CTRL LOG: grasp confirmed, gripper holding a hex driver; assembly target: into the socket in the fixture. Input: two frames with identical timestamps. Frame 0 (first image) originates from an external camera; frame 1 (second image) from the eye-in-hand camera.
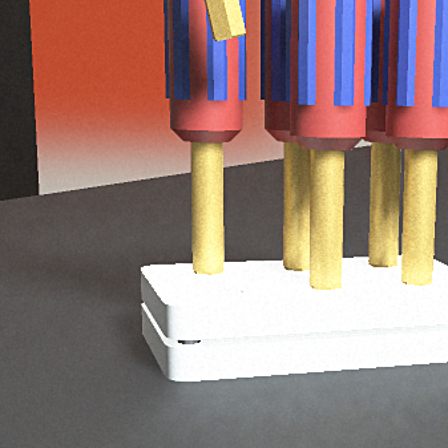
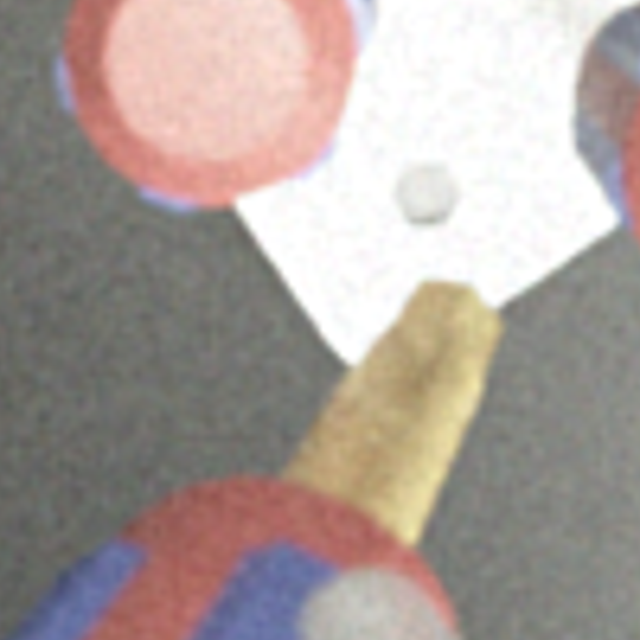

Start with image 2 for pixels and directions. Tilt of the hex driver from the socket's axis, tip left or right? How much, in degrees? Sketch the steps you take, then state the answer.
Tip at [446, 320]
30 mm back along its center line: [345, 510]
If it were straight, that would be at [457, 450]
The difference has a component of 110.2 px left
At about 19.18 px/mm, that's 110.2 / 19.18 = 5.7 mm
Its rear end leans asin(5.7 / 30) = 11° that way, so its tip points right
Answer: right, 11°

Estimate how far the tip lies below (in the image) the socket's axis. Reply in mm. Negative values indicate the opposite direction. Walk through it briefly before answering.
Tip at [446, 320], socket at [427, 194]
Gap along the axis ≈ 56.1 mm
Pushed straight in, it lands at [434, 190]
Its miss has a component of 4.2 px up in the image
Scale that way ≈ 10.06 px/mm
Offset = 4.2 / 10.06 = 0.4 mm
Answer: -0.4

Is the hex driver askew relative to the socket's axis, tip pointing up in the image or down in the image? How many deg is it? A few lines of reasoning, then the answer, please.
Tip at [446, 320]
30 mm back along its center line: [345, 510]
If it were straight, that would be at [457, 450]
The difference has a component of 65.8 px down in the image
At about 17.9 px/mm, that's 65.8 / 17.9 = 3.7 mm
Its rear end leans asin(3.7 / 30) = 7° that way, so its tip points up in the image
Answer: up, 7°
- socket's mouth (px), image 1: [228, 291]
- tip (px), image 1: [230, 38]
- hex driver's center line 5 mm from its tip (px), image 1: [224, 14]
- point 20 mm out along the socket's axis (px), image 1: [227, 204]
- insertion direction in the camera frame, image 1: [-0.03, 0.97, 0.23]
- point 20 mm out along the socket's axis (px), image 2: [429, 231]
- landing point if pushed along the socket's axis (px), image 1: [231, 291]

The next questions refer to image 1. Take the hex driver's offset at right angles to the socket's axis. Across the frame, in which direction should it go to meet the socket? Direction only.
left

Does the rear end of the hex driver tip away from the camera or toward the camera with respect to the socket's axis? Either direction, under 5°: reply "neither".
neither
